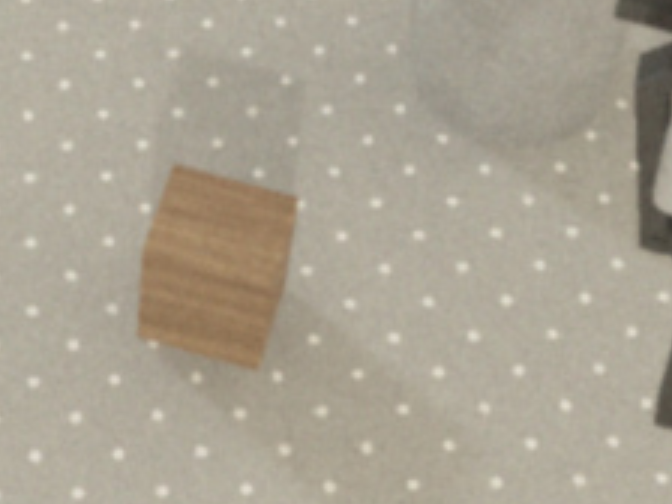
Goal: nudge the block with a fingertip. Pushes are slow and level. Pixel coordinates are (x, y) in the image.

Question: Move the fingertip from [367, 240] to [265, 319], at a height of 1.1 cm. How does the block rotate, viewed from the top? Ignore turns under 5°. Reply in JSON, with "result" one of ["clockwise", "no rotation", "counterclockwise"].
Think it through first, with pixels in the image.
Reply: In the image, it goes mostly left.
The center of mass is at [216, 268]. Projected to the push's height, it's at [213, 293].
The push's line passes below the center of mass.
Pushing left, below the center of mass, turns it clockwise.
Answer: {"result": "clockwise"}
